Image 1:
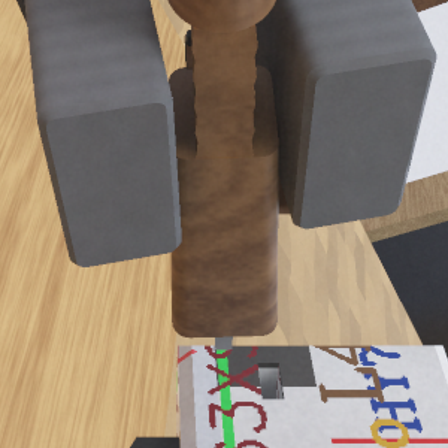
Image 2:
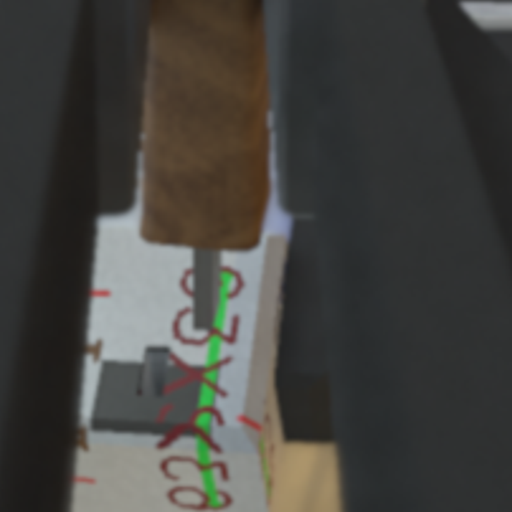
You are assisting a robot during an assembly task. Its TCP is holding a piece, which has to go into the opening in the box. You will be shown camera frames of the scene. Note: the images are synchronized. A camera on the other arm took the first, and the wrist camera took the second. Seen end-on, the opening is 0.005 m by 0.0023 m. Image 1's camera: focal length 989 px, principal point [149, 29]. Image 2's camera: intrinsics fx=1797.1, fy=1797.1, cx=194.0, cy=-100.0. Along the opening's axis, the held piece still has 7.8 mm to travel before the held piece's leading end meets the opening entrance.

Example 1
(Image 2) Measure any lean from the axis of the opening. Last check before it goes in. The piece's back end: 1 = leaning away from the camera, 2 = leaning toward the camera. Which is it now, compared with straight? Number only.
1
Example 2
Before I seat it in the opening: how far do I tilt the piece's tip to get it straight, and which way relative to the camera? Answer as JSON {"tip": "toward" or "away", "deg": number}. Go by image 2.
{"tip": "away", "deg": 18.6}
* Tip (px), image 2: [206, 316]
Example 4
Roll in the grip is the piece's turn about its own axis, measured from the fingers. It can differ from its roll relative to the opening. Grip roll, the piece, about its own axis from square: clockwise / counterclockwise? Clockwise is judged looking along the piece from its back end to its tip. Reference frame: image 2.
Clockwise
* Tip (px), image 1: [222, 330]
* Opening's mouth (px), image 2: [154, 370]
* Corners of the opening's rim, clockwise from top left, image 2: [145, 345], [171, 346], [163, 396], [136, 395]
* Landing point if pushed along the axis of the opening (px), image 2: [216, 368]
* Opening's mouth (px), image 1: [270, 380]
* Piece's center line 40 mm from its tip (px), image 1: [221, 86]
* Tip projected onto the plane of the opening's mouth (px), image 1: [220, 384]
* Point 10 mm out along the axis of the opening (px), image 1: [276, 309]
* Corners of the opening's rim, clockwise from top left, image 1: [257, 362], [278, 362], [284, 399], [262, 399]
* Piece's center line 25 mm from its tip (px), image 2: [207, 48]
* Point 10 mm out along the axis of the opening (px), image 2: [139, 302]
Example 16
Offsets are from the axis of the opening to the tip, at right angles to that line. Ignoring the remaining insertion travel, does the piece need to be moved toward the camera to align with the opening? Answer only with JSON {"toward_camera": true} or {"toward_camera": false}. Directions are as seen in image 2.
{"toward_camera": false}
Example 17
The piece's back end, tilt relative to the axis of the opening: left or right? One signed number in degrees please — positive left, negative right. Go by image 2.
-9.3
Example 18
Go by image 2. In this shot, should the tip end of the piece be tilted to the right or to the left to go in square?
It should be tilted to the right.
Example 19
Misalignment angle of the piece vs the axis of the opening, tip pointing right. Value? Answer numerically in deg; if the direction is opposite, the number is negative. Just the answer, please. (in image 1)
0.6
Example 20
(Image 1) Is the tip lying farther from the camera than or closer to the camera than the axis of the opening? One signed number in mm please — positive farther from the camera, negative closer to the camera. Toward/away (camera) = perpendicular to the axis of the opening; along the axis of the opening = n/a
-1.3
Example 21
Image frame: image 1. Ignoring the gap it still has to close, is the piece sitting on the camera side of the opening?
Yes
